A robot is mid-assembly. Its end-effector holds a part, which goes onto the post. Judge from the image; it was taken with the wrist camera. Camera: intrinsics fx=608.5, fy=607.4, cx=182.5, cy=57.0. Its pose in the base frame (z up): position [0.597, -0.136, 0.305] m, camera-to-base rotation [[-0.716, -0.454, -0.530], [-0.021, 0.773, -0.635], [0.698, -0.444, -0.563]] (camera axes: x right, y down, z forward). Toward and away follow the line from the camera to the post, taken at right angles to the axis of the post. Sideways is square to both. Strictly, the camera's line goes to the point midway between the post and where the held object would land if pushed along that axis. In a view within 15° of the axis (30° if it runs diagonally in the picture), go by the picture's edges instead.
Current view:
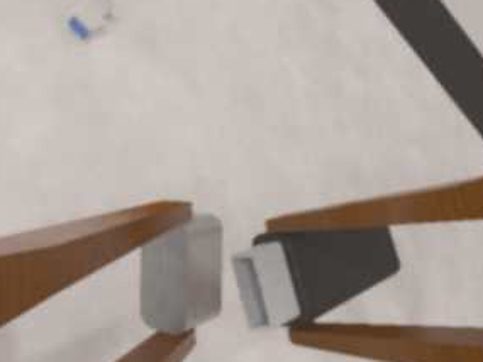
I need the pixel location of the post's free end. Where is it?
(250, 291)
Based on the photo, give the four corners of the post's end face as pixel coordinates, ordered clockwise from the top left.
(229, 255), (252, 251), (273, 331), (248, 331)
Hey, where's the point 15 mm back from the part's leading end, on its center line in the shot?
(165, 274)
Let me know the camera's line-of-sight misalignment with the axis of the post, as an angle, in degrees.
44 degrees
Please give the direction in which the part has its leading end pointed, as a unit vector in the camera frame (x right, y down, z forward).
[0.61, 0.08, 0.79]
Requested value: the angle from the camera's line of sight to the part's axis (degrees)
38 degrees
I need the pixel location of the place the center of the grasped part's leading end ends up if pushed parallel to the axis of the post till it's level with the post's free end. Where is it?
(238, 249)
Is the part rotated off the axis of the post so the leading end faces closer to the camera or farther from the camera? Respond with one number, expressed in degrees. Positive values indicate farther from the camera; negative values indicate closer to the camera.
10
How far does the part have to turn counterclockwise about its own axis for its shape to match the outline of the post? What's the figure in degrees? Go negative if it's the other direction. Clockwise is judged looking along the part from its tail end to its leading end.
17
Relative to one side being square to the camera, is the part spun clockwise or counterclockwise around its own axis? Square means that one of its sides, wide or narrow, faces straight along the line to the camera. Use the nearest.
Clockwise
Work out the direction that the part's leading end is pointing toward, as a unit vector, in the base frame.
[-0.89, -0.45, -0.06]
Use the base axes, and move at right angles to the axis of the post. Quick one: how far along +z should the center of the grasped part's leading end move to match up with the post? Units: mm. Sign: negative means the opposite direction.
-1
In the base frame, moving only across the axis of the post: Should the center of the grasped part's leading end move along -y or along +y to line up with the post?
+y
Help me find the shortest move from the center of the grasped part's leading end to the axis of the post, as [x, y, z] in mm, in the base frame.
[-5.9, 10.7, -1.1]
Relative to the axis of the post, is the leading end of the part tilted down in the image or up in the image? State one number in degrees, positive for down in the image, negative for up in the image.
1
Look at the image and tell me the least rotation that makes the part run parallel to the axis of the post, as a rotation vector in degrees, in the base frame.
[-4, 9, 2]
